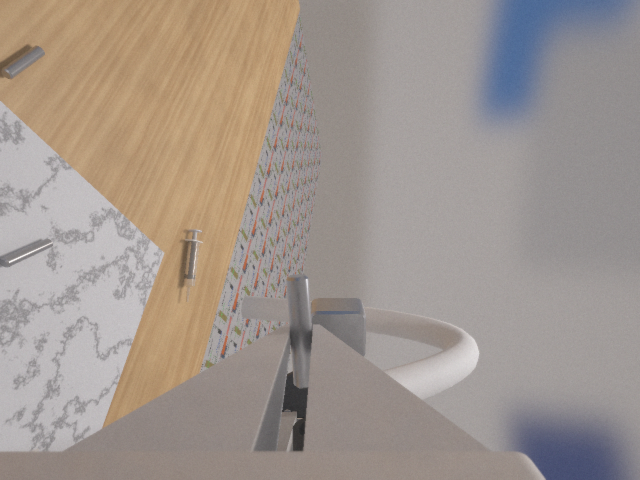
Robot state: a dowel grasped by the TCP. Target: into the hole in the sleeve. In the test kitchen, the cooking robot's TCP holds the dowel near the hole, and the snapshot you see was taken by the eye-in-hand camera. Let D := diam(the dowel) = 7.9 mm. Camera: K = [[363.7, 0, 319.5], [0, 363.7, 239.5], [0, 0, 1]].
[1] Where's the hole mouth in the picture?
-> [312, 428]
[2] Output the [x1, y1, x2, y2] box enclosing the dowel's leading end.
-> [296, 380, 313, 389]
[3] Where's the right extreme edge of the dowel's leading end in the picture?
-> [313, 384]
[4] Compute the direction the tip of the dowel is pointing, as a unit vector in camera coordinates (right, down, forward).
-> [0.07, 0.99, 0.09]
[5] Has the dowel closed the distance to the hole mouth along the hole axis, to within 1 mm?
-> No
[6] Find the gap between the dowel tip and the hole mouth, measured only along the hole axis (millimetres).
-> 18 mm
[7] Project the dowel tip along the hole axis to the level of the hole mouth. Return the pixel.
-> [306, 431]
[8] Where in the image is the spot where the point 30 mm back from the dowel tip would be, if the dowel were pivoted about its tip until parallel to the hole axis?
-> [302, 302]
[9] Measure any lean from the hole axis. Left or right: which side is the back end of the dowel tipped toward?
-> Left
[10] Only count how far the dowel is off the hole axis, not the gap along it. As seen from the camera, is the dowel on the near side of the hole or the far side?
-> near
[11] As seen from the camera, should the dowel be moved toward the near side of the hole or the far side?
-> far
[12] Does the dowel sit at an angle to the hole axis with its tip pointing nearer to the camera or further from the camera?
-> Nearer
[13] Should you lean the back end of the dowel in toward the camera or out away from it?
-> toward
